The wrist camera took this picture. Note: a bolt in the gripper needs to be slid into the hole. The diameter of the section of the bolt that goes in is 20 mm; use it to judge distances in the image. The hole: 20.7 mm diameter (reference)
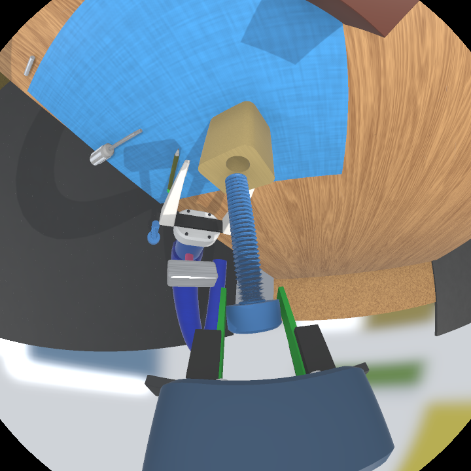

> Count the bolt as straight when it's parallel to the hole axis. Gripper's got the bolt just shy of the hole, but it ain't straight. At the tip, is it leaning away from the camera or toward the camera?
Toward

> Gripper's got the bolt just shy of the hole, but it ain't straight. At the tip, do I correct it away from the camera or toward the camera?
Away

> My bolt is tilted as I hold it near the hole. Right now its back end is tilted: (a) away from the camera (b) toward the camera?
a

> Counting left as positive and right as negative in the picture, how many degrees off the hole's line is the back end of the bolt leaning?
-10°

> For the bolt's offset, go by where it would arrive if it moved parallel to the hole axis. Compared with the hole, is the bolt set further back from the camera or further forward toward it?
Further back

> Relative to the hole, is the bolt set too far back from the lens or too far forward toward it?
Too far back from the lens, 11.0 mm.

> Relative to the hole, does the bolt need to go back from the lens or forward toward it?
Forward toward the lens, 11.0 mm.
